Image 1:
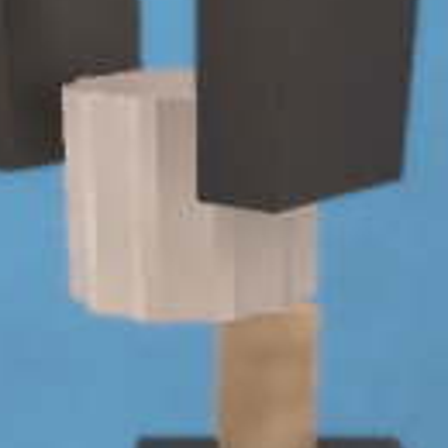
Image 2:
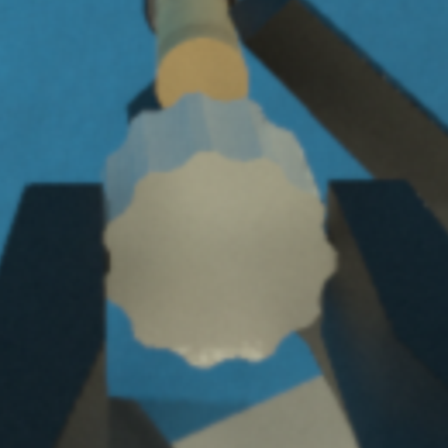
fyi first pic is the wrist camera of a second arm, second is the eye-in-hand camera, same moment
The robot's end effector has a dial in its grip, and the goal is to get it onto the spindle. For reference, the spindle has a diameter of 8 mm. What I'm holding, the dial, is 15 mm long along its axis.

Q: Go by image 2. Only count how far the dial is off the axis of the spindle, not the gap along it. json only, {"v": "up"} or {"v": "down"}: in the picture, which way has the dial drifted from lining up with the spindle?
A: {"v": "down"}

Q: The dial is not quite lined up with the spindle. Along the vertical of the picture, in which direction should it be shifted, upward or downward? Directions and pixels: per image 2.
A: Upward

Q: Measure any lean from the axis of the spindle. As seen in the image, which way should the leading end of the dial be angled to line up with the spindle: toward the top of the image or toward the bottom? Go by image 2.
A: bottom

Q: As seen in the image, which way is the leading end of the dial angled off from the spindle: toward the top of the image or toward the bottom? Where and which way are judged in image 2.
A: top

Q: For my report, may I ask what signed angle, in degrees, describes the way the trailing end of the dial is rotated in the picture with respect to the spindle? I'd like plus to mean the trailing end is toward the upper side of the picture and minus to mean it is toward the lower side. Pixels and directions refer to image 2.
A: -4°

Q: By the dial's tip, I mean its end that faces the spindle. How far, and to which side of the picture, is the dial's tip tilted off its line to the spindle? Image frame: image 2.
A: 2° to the left

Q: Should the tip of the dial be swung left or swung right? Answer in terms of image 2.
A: It should be swung right.

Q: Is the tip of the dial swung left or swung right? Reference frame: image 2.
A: It's swung left.
